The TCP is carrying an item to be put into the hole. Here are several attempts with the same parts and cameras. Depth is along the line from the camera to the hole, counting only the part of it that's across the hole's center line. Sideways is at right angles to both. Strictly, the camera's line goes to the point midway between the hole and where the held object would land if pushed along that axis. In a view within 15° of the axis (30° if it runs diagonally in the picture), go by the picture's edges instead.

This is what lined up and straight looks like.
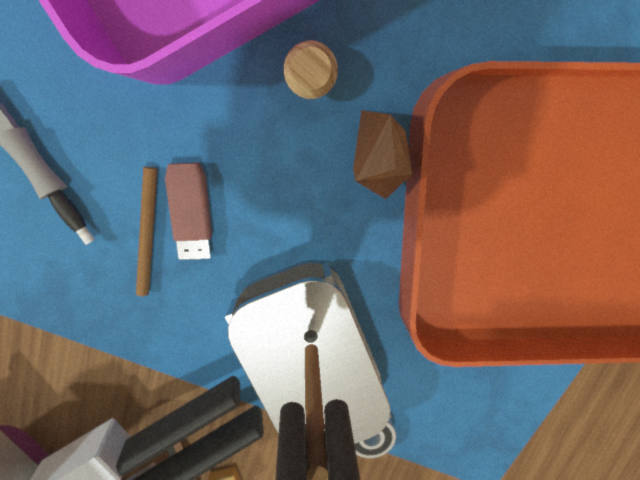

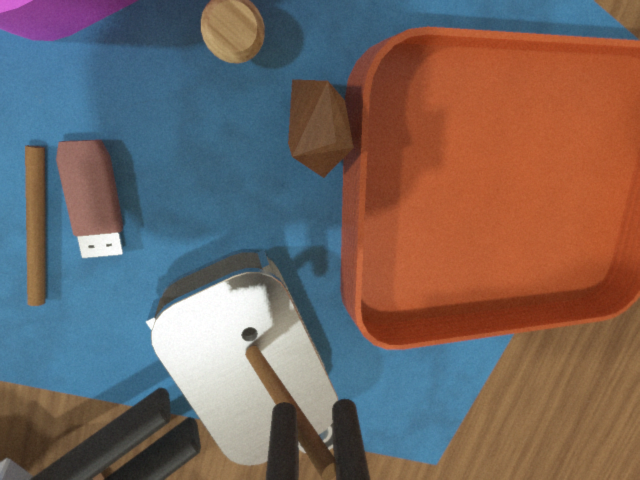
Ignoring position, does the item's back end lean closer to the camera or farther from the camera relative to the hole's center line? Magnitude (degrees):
Farther, 3 deg
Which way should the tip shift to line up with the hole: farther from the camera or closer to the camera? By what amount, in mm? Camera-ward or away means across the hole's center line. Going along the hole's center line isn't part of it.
Closer, 7.7 mm
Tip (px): (252, 352)
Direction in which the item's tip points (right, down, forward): [-0.49, -0.30, 0.82]

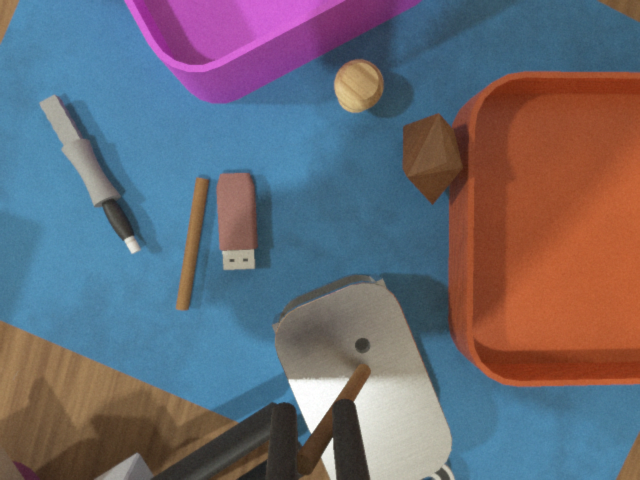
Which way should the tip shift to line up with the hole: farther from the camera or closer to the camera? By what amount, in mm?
Closer, 9.3 mm
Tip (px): (363, 370)
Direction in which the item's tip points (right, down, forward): [0.37, -0.11, 0.92]

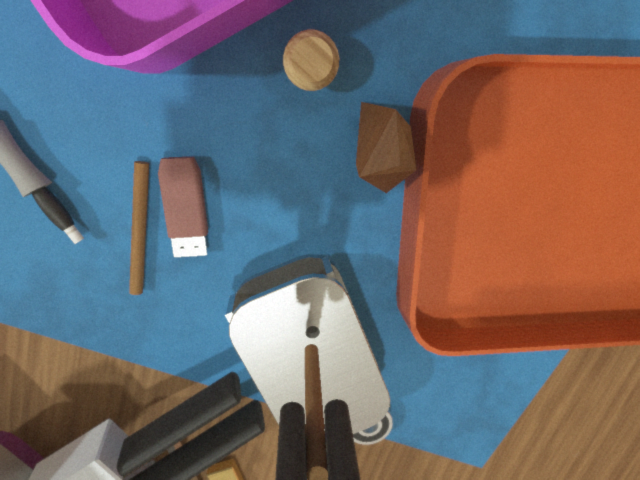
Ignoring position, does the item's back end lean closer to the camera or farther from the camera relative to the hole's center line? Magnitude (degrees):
Closer, 3 deg
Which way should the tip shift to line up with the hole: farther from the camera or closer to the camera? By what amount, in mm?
Closer, 1.2 mm
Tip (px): (311, 350)
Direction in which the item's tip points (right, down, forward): [-0.05, -0.28, 0.96]

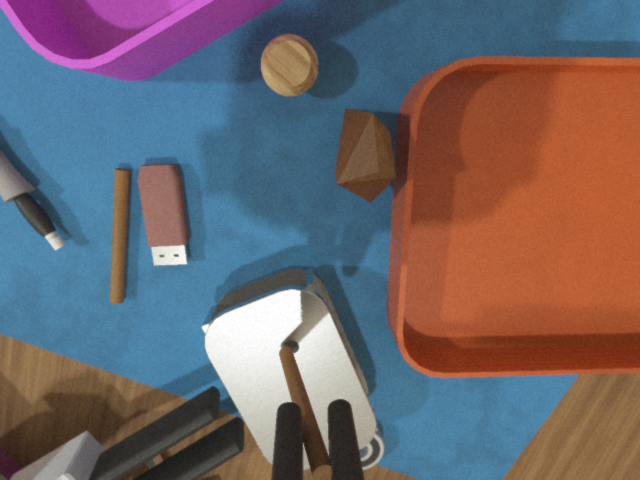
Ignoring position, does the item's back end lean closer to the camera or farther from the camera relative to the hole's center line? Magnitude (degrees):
Closer, 2 deg
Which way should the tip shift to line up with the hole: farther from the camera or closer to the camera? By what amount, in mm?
Closer, 0.7 mm
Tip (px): (285, 352)
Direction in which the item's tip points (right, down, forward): [-0.24, -0.26, 0.93]
